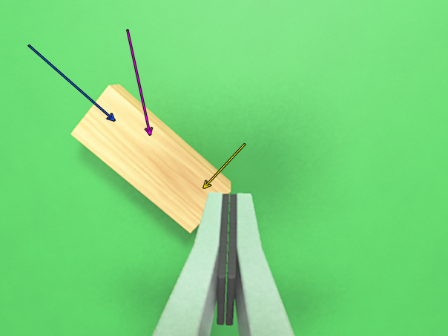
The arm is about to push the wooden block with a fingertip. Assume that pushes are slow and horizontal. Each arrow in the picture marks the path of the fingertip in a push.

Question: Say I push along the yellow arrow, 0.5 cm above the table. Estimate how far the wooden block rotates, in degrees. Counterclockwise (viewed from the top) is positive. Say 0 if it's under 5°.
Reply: -28
